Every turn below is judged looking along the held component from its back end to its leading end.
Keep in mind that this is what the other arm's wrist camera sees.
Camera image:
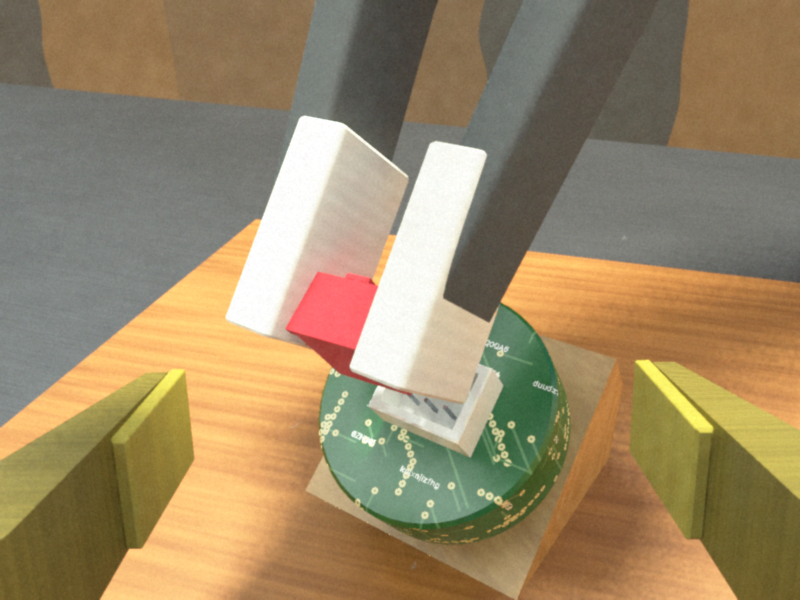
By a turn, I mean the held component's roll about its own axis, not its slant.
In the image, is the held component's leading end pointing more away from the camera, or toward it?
away
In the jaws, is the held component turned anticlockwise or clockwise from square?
anticlockwise
